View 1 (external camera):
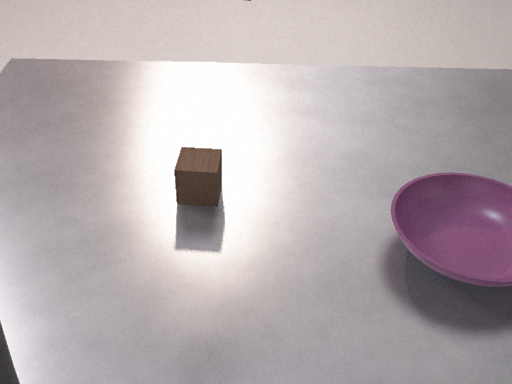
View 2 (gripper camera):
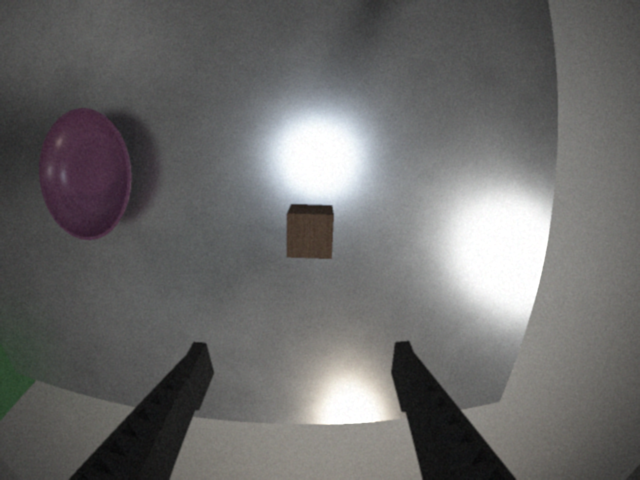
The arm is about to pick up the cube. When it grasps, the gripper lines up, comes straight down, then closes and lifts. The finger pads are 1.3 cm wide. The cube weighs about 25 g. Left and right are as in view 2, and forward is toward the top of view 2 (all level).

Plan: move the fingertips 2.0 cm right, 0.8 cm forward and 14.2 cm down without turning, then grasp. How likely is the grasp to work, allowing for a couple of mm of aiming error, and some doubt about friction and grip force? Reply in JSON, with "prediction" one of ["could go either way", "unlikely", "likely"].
{"prediction": "unlikely"}
